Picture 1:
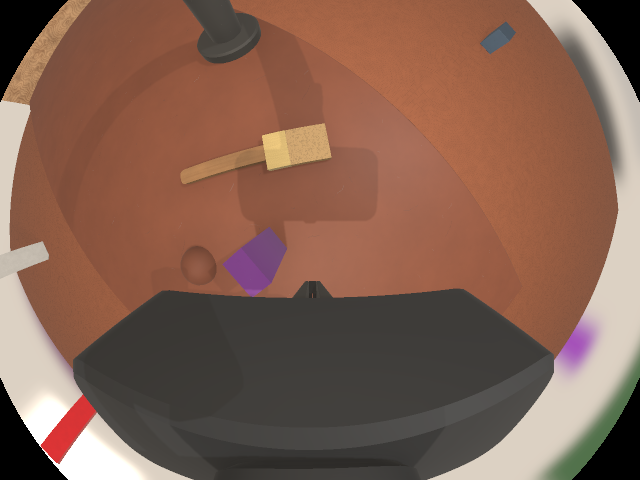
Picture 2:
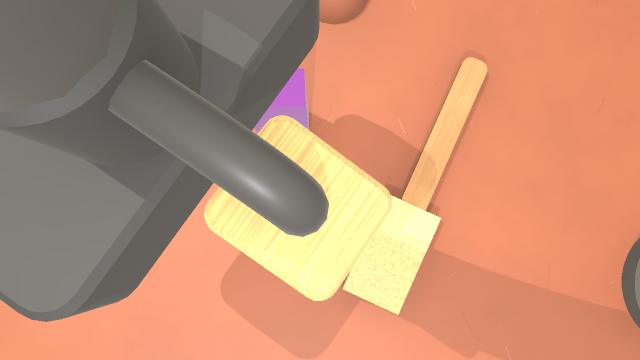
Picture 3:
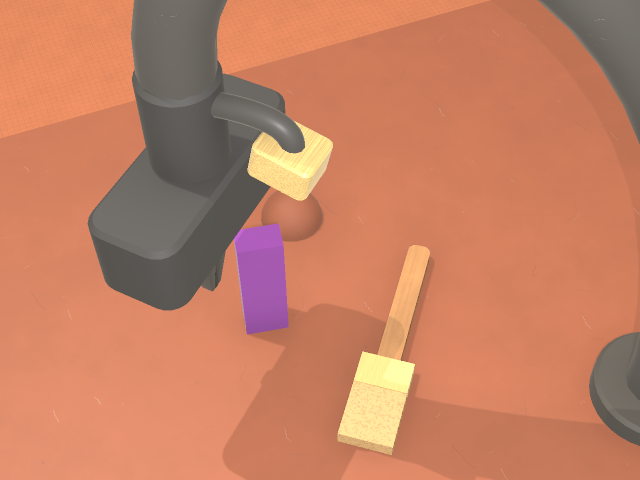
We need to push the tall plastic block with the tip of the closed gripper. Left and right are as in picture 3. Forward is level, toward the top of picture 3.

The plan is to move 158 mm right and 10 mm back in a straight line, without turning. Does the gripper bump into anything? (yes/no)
no
